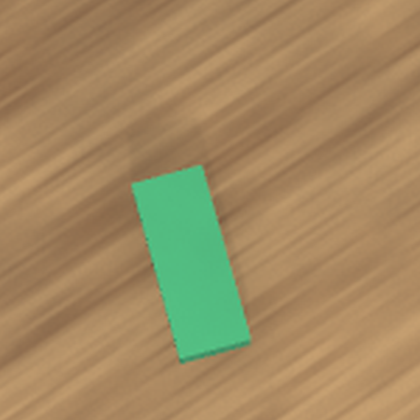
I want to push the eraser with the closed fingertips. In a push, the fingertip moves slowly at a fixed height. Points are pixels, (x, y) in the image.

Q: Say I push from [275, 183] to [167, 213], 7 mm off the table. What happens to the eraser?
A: It slides, and turns counterclockwise by about 25° (seen from above).
